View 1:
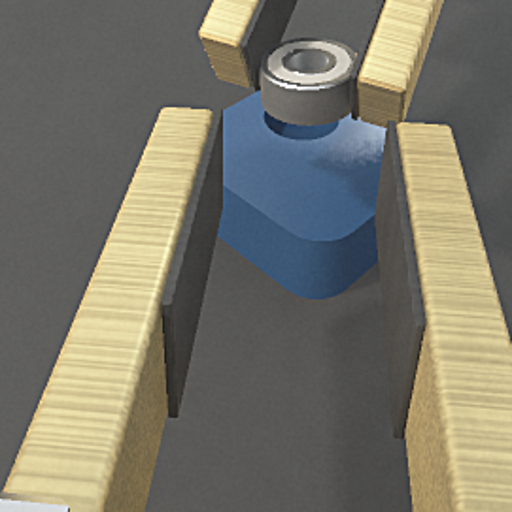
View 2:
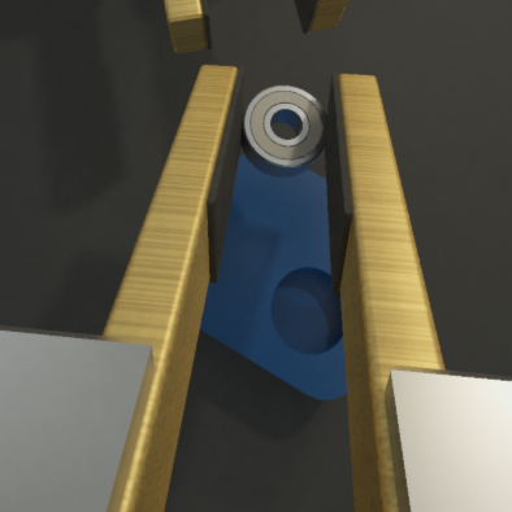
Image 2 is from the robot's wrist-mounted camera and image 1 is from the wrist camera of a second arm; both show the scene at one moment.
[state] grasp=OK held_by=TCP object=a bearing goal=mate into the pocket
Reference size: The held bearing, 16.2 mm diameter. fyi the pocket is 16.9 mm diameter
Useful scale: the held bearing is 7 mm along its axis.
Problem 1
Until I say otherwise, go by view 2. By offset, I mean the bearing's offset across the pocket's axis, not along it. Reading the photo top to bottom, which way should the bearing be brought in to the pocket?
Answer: Toward the bottom

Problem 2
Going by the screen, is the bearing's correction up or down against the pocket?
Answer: The correction is down on the screen.

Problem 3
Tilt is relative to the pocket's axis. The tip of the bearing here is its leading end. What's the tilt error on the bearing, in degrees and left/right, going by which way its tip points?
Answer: 4° left

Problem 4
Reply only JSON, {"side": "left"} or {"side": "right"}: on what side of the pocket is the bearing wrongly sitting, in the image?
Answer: {"side": "left"}
